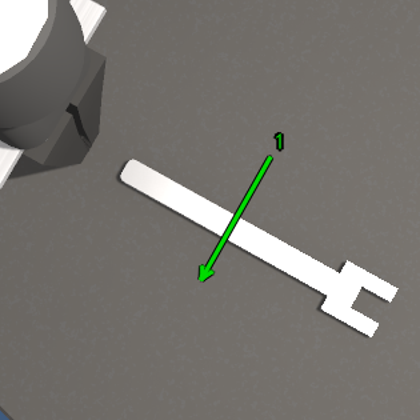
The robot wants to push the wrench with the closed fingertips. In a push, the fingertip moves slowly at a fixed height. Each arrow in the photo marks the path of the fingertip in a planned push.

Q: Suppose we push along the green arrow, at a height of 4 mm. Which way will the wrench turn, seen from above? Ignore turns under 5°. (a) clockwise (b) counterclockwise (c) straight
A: b
